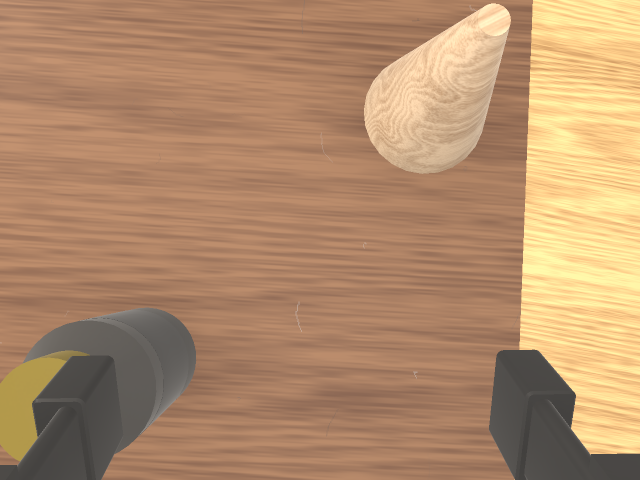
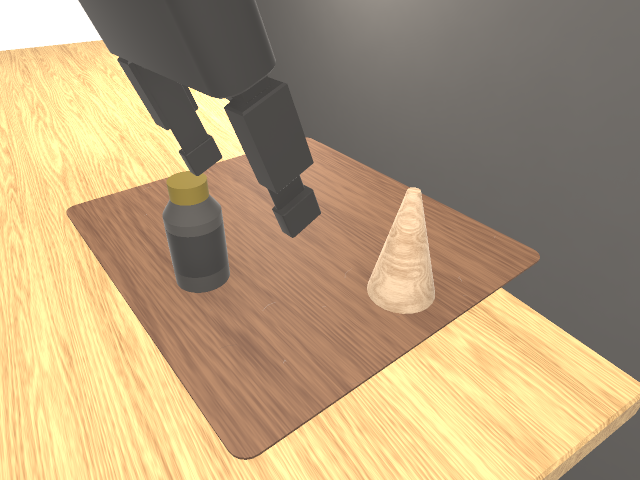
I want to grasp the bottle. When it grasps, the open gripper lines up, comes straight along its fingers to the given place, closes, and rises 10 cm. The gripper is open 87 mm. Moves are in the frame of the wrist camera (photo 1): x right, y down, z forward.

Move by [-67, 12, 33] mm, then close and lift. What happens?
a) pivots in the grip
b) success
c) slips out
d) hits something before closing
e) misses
b

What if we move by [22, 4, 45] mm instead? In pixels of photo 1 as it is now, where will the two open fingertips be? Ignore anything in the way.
[242, 368] and [515, 364]

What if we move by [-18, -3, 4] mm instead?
[48, 378] and [411, 373]

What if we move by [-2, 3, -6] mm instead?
[101, 421] and [492, 414]

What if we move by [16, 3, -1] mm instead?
[185, 412] and [561, 405]

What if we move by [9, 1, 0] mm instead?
[159, 400] and [530, 394]

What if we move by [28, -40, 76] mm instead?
[270, 230] and [502, 228]
